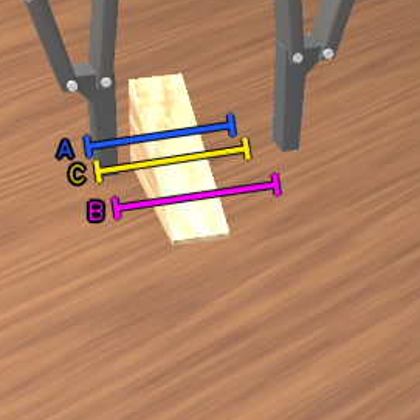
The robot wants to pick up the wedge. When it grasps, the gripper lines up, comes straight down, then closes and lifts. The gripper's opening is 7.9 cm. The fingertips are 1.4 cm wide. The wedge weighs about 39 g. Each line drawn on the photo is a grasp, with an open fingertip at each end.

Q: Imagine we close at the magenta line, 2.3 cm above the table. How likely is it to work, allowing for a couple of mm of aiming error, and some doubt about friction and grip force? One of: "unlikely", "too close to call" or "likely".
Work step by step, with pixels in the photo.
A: Open fingertips: (116, 208) and (276, 184)
Way in: clear.
Between the pads: nothing. They close 1.5 cm short of it.
Answer: unlikely
